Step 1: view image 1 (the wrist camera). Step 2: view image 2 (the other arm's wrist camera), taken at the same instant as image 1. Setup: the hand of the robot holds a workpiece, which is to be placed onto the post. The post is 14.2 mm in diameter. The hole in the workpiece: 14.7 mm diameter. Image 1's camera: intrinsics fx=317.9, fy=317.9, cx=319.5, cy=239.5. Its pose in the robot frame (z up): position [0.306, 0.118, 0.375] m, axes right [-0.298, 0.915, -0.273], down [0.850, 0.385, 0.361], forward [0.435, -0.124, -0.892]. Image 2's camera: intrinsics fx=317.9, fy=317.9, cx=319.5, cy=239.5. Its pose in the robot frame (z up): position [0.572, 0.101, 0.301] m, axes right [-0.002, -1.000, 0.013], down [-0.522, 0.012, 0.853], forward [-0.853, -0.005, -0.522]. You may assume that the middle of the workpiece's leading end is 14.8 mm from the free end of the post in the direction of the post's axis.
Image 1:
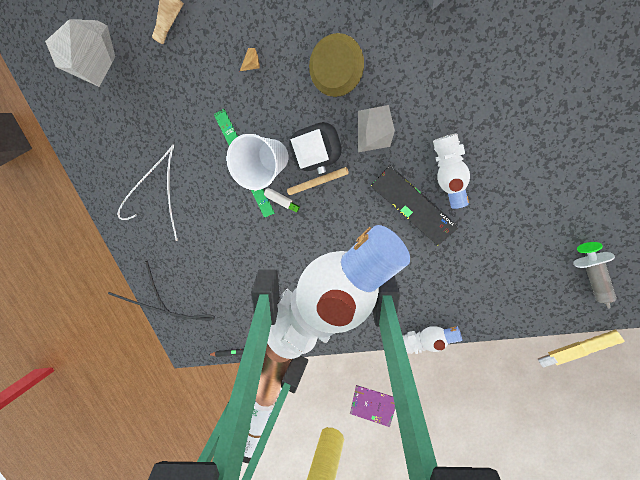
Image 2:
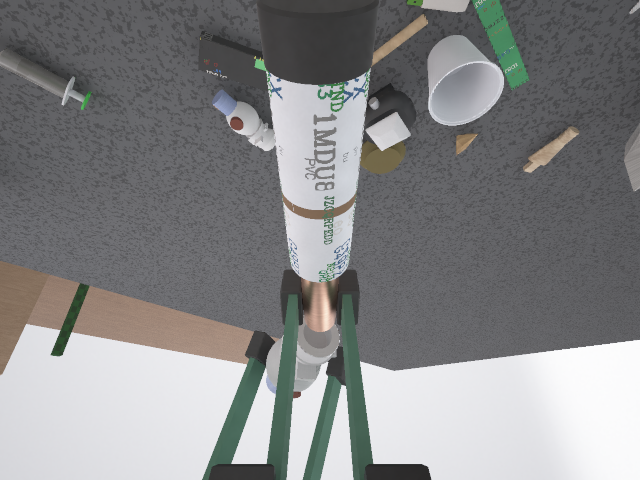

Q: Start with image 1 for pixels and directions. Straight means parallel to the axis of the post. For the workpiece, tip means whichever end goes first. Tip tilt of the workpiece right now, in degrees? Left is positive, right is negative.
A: +20°
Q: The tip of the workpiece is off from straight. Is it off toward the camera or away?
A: away
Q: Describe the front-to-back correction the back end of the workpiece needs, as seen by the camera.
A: Leaning away from the camera
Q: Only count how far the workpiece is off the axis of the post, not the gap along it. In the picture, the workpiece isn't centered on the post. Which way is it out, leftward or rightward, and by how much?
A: Rightward, 0.9 mm
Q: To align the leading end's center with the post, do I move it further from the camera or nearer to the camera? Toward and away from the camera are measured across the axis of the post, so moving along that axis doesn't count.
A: Further
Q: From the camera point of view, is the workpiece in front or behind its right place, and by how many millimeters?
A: In front, 1.6 mm
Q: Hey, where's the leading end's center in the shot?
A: (286, 334)
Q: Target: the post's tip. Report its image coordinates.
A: (279, 349)
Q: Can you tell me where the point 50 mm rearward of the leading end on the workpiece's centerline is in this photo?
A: (349, 280)
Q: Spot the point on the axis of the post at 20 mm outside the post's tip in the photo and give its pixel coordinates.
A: (287, 324)
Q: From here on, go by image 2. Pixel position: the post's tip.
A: (320, 317)
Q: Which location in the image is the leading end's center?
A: (317, 333)
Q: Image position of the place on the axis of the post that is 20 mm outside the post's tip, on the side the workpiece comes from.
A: (320, 335)
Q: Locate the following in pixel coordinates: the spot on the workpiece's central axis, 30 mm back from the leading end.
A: (299, 355)
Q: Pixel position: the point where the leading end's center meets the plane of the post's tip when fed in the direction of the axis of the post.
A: (317, 320)
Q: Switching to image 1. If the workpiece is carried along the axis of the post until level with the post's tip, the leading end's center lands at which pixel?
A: (280, 352)
